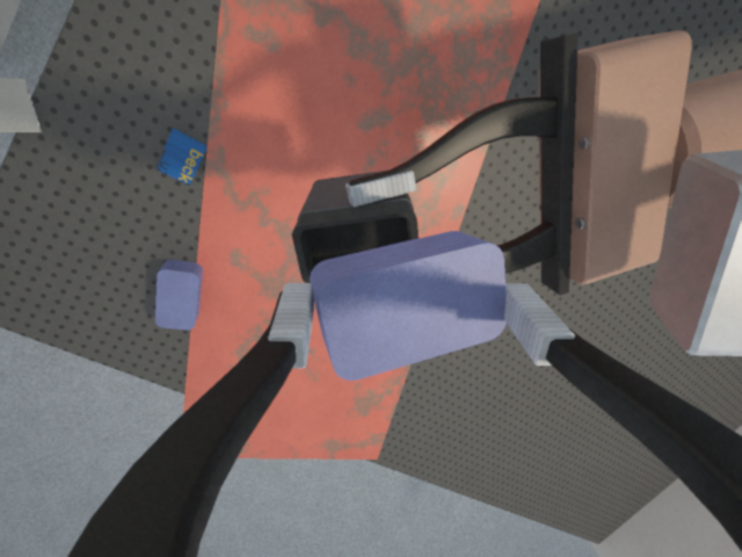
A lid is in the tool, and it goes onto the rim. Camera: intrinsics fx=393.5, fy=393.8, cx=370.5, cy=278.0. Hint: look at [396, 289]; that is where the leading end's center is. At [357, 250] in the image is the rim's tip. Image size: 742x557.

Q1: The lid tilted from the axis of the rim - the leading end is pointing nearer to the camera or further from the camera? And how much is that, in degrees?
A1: further, 8°
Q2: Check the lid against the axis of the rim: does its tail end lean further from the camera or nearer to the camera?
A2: nearer
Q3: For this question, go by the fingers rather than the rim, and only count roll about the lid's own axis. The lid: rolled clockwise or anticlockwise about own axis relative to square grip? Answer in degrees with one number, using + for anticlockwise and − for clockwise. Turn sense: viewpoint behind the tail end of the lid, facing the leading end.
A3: 11
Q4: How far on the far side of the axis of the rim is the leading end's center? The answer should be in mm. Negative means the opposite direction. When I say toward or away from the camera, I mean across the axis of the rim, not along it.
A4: 1.7
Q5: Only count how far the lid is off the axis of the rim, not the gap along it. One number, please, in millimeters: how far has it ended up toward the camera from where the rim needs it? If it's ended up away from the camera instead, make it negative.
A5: -1.7 mm
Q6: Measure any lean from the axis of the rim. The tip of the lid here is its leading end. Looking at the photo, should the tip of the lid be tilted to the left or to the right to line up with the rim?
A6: To the right.
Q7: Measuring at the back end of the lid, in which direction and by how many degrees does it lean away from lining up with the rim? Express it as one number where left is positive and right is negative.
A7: -15°
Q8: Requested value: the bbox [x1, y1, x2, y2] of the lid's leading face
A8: [305, 226, 474, 352]
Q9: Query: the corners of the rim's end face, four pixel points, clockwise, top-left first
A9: [289, 227], [416, 210], [421, 271], [303, 286]
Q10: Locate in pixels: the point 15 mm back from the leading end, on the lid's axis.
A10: [414, 306]
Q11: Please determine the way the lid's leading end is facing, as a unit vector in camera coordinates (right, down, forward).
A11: [-0.26, -0.29, 0.92]
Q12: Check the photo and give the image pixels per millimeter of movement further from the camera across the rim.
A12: 2.5
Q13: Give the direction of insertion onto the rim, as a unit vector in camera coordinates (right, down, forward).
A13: [-0.02, -0.45, 0.89]
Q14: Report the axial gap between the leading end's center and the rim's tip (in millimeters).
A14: 30.0 mm
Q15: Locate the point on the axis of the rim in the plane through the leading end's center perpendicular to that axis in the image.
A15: [356, 287]
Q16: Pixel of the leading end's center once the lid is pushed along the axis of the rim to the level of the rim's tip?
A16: [390, 252]
